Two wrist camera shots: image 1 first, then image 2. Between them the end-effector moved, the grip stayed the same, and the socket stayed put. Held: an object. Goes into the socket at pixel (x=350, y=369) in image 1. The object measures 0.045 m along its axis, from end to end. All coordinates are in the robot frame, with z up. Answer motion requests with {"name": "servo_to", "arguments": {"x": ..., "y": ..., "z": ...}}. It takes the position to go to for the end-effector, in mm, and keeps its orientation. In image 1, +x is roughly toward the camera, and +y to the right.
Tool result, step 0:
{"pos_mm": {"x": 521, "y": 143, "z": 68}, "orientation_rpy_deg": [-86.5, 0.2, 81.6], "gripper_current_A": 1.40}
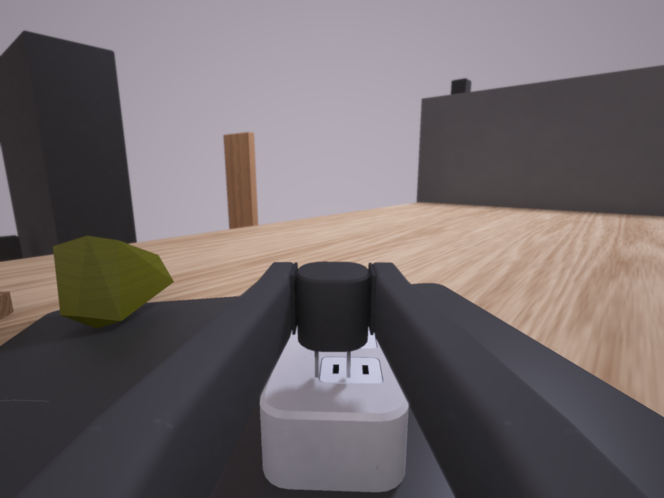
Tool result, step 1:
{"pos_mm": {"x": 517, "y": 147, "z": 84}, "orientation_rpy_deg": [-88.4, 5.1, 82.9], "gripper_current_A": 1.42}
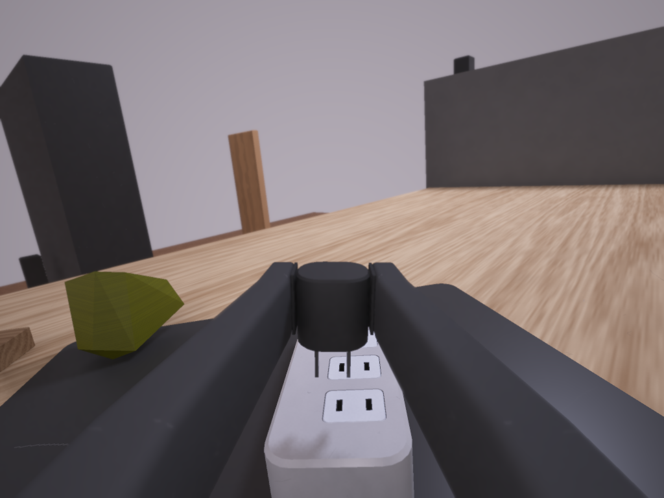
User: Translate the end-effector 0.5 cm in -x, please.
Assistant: {"name": "servo_to", "arguments": {"x": 512, "y": 147, "z": 84}}

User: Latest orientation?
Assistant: [-88.4, 5.1, 82.9]
